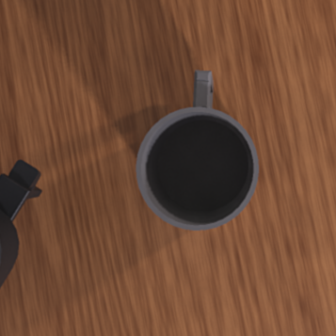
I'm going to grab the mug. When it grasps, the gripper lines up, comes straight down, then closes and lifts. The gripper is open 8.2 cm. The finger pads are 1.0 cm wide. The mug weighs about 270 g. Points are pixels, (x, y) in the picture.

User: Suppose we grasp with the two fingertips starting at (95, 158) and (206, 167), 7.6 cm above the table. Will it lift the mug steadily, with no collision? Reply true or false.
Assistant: true
